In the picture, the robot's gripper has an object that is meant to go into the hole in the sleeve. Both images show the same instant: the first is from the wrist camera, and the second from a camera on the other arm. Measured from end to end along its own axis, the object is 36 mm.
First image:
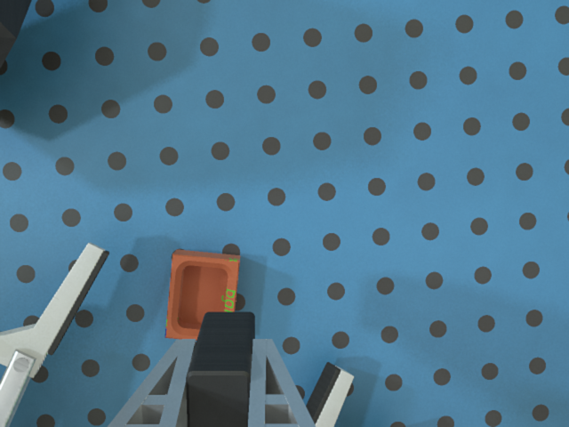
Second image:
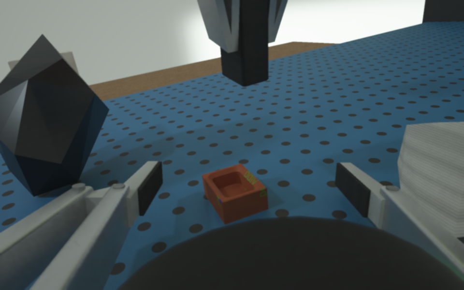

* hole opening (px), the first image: (202, 299)
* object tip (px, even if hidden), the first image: (230, 345)
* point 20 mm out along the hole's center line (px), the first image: (197, 312)
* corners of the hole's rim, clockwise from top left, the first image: (182, 265), (228, 270), (222, 333), (175, 329)
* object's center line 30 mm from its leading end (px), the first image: (220, 402)
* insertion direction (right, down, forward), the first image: [-0.05, -0.07, 1.00]
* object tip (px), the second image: (244, 77)
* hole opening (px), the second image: (232, 180)
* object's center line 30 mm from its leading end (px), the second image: (241, 7)
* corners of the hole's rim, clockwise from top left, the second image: (210, 175), (237, 167), (256, 186), (226, 196)
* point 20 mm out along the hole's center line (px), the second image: (228, 145)
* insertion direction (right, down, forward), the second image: [0.10, 0.90, 0.41]
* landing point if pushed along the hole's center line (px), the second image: (253, 174)
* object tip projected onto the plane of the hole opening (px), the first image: (235, 304)
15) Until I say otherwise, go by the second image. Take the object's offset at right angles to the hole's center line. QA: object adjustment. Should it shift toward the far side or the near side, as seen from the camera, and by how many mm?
Near side, 3.9 mm
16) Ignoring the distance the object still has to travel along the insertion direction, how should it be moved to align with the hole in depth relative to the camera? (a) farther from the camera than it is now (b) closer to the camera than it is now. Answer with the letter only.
b
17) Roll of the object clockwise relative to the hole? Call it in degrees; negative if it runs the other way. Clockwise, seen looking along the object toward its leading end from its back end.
-6.0
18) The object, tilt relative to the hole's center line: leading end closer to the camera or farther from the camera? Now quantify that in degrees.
farther, 8.0°
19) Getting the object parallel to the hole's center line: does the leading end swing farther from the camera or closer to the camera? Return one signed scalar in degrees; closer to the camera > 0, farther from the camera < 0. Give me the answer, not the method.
8.0
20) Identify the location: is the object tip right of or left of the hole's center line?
right
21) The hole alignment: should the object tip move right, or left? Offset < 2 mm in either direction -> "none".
left
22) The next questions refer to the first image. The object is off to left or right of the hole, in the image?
Right
